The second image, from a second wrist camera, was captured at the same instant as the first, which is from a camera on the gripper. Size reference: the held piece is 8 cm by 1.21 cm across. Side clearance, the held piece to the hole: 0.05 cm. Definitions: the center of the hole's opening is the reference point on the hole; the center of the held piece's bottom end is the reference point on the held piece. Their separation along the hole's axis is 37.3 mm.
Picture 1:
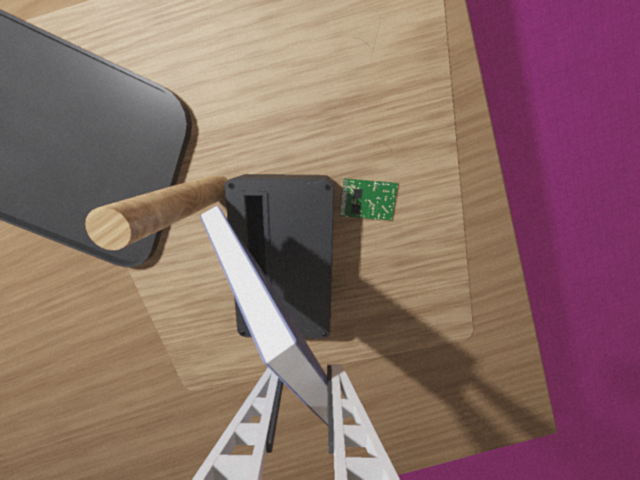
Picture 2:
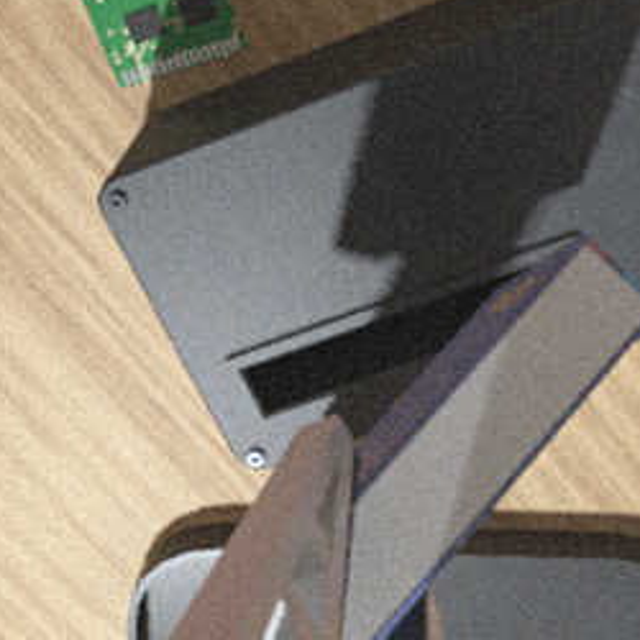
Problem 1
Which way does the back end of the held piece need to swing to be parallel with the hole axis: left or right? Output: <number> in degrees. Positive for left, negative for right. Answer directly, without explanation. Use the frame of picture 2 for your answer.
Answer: 0

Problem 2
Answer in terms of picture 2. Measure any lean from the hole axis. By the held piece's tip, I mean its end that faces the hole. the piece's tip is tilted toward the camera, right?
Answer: no

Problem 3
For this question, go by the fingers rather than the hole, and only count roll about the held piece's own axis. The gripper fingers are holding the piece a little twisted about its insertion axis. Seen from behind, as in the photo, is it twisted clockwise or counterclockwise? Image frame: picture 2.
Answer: Counterclockwise

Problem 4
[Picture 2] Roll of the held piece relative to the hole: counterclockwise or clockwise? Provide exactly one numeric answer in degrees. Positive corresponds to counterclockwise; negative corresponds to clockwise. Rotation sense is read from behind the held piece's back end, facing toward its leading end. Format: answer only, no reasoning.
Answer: 24

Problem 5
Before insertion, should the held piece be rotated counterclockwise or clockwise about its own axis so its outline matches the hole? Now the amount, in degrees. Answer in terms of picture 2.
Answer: clockwise, 24°

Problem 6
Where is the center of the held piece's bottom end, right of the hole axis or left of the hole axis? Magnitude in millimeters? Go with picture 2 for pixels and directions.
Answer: left, 4.7 mm

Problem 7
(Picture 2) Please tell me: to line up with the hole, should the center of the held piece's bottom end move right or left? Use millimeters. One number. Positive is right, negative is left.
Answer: 4.7

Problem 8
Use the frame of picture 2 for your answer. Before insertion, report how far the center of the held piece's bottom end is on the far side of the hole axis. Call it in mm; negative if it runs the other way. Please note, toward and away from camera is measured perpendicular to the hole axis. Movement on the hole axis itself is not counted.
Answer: 4.4

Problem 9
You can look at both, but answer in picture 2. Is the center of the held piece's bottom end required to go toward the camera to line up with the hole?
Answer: yes
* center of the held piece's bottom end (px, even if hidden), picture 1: (240, 255)
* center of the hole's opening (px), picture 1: (256, 246)
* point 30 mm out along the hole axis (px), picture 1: (247, 259)
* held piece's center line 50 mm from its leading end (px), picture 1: (266, 302)
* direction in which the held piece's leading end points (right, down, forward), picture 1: [-0.49, -0.49, 0.72]
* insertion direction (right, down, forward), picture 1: [0.01, -0.30, 0.95]
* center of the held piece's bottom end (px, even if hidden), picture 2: (385, 458)
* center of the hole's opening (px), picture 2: (412, 336)
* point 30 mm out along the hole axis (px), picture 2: (410, 418)
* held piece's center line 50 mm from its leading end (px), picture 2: (384, 487)
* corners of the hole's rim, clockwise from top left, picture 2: (242, 371), (567, 254), (587, 301), (265, 415)
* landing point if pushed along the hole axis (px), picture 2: (391, 352)
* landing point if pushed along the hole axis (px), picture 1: (253, 238)
